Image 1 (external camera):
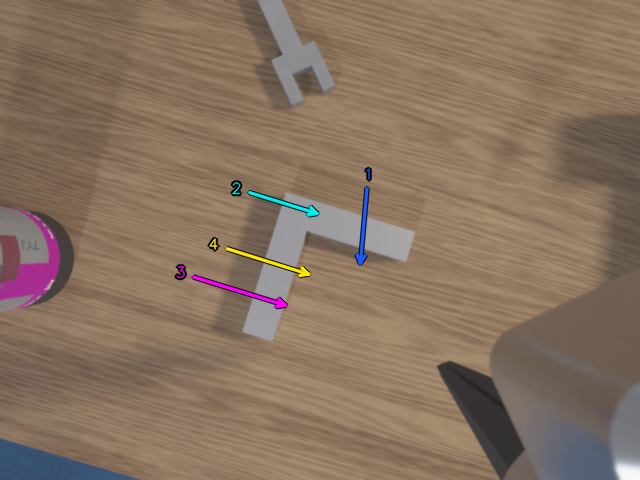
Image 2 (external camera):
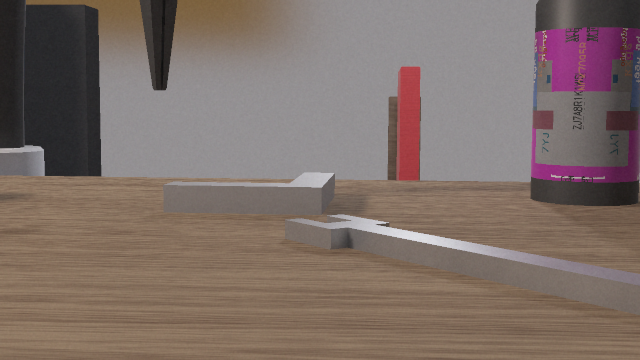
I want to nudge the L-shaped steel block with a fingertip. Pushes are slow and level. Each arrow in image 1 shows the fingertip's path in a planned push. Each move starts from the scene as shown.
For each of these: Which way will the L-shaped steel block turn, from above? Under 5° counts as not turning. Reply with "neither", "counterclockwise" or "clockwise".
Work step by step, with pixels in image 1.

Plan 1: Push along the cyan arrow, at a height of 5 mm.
Center of mass: [313, 251]
Path: [249, 192] to [317, 213]
Looking along the push, its line passes 27 mm left of the center of mass.
Pushing on the left turns it clockwise.
Answer: clockwise

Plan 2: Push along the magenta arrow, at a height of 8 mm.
Center of mass: [313, 251]
Path: [193, 277] to [285, 305]
Looking along the push, its line passes 42 mm right of the center of mass.
Pushing on the right turns it counterclockwise.
Answer: counterclockwise

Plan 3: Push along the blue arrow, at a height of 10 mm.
Center of mass: [313, 251]
Path: [366, 188] to [360, 263]
Looking along the push, its line passes 33 mm left of the center of mass.
Pushing on the left turns it clockwise.
Answer: clockwise
